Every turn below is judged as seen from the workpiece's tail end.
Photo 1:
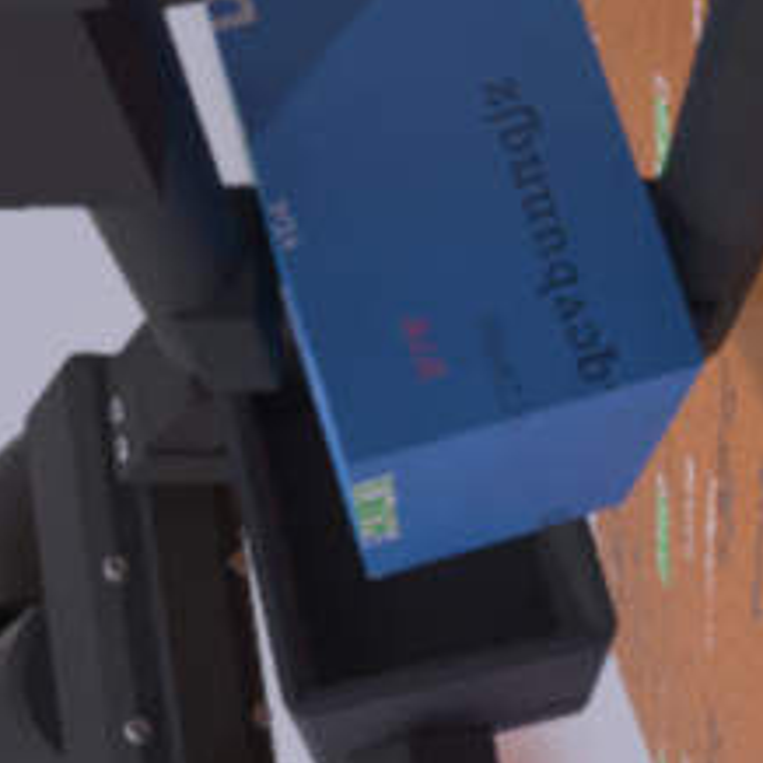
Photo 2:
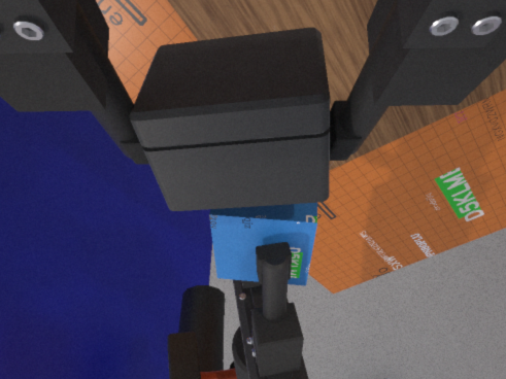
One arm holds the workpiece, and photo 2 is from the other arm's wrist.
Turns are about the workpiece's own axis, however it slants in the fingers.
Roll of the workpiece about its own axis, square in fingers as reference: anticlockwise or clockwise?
Anticlockwise
